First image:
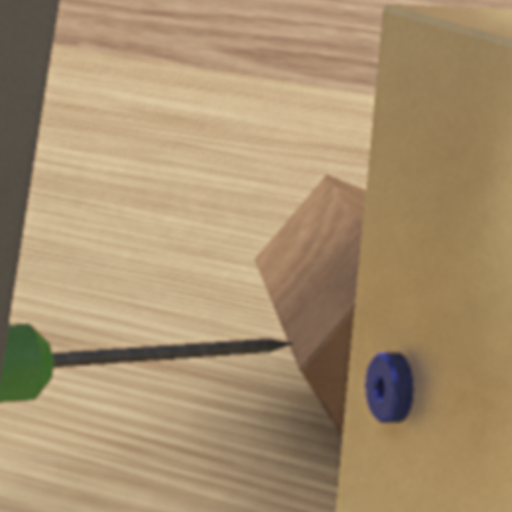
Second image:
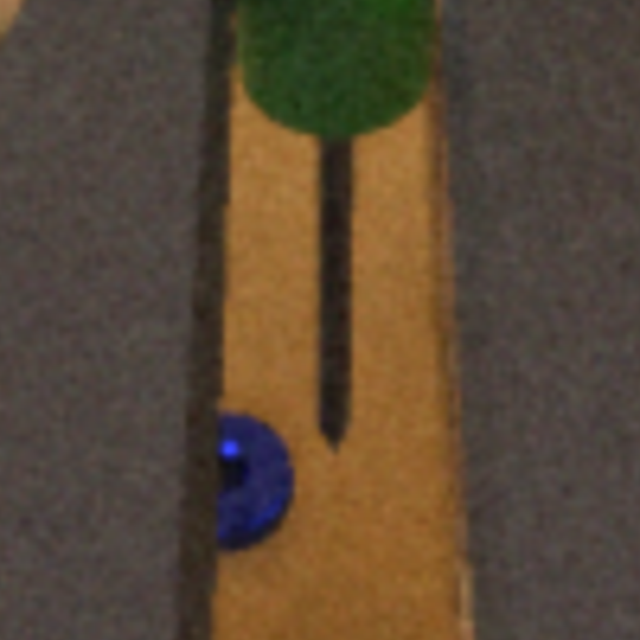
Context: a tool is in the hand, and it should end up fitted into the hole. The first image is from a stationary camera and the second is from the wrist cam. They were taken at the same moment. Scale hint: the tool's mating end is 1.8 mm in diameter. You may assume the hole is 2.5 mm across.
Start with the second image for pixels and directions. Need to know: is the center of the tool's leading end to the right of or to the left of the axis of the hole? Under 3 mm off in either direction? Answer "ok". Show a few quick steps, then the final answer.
Tip at [334, 450], hole at [223, 468]
Gap along the axis ≈ 8.6 mm
Pushed straight in, it lands at [335, 525]
Its miss has a component of 108.5 px to the right
Scale that way ≈ 16.75 px/mm
Offset = 108.5 / 16.75 = 6.5 mm
Answer: right
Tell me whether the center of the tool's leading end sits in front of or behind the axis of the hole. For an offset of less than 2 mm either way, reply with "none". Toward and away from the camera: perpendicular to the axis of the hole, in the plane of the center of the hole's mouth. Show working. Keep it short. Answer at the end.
The second image: tip at [334, 450], hole at [223, 468]
The first image: tip at [291, 343], hole at [378, 387]
Let g be the gap along the axis, d the offset away from the second image's camera, and s the offset to the right in the second image
s ≈ 6.5 mm
In the second image it looks 0.3 mm out along the axis: 0.49 g + 0.87 d - 0.04 s = 0.3
In the first image it looks 10.1 mm out along the axis: 0.9 g + 0.1 d + 0.43 s = 10.1
Solving: g = 8.6 mm, d = -4.2 mm
Answer: in front
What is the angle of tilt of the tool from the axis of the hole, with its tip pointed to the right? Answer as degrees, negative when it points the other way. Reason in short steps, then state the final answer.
Tip at [334, 450]
30 mm back along its center line: [335, 92]
If it were straight, that would be at [329, 111]
The difference has a component of 7.8 px to the right
At about 21.88 px/mm, that's 7.8 / 21.88 = 0.4 mm
Its rear end leans asin(0.4 / 30) = 1° that way, so its tip points to the left
Answer: -1
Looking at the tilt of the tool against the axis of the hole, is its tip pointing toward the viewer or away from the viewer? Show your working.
Tip at [334, 450]
30 mm back along its center line: [335, 92]
If it were straight, that would be at [329, 111]
The difference has a component of 19.8 px away from the viewer
At about 17.0 px/mm, that's 19.8 / 17.0 = 1.2 mm
Its rear end leans asin(1.2 / 30) = 2° that way, so its tip points toward the viewer
Answer: toward
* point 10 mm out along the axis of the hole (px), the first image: [301, 391]
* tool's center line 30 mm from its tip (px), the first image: [46, 360]
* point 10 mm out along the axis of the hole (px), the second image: [215, 379]
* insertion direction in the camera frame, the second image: [0.01, 0.70, 0.72]
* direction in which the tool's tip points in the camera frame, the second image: [0.00, 0.72, 0.69]
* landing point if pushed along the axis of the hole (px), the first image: [357, 341]
